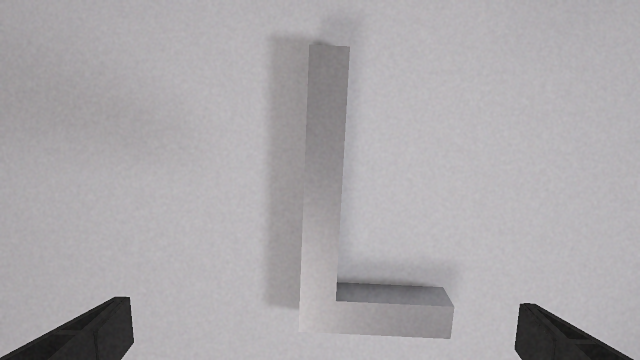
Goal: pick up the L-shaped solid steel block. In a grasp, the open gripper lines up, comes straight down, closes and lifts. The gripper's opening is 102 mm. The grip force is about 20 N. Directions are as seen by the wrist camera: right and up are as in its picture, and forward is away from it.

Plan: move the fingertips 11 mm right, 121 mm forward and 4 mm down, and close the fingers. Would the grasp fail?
No

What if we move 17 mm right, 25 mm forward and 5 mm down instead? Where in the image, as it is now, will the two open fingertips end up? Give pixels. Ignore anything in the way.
(218, 308) and (533, 314)

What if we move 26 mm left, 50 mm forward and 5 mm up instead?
(121, 265) and (388, 269)

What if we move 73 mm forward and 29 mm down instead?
(205, 332) and (439, 336)

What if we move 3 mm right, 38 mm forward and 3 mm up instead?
(187, 276) and (476, 280)

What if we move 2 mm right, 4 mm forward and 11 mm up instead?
(146, 275) and (517, 281)

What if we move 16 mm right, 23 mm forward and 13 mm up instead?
(212, 254) and (532, 259)
